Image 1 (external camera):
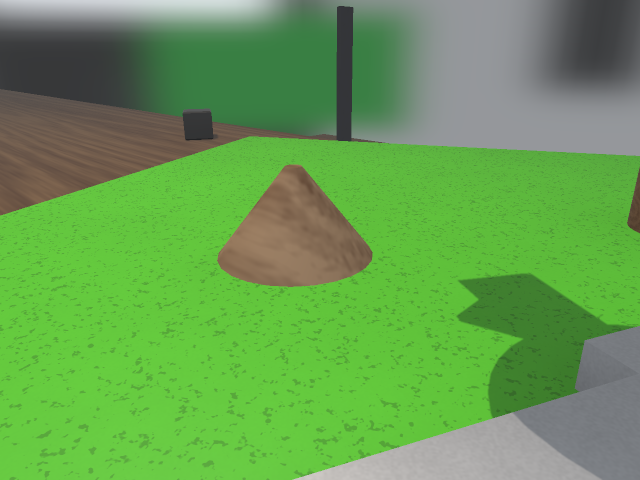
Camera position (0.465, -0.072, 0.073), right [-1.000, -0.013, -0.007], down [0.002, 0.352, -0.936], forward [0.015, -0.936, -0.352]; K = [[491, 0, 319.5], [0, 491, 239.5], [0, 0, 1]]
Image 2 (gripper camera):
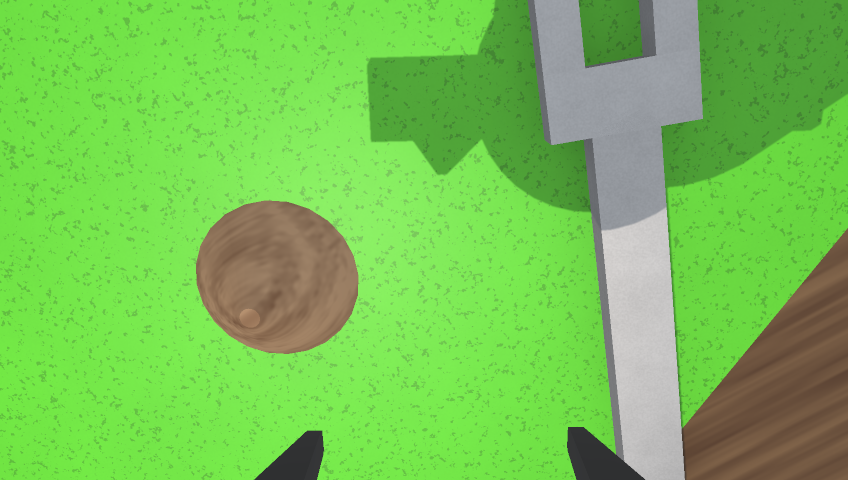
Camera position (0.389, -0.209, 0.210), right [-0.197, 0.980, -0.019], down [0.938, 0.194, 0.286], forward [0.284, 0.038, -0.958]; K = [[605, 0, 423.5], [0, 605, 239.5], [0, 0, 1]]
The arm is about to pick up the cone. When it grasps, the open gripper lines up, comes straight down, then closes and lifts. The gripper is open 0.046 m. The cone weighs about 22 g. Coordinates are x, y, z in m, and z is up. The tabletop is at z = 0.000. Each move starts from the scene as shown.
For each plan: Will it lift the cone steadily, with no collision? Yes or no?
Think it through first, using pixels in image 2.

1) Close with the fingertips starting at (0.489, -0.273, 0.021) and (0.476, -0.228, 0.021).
Open fingertips: (195, 319) and (328, 309)
Their height above the table: 0.021 m
Way in: clear.
The fingers overlap it by 0.013 m from their tips.
They meet a corner or a slope.
That's too steep for friction to hold.
Answer: No

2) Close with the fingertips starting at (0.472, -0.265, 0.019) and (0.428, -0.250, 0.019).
Open fingertips: (224, 274) and (287, 158)
Their height above the table: 0.019 m
Way in: a finger hits the cone at (224, 286).
Answer: No
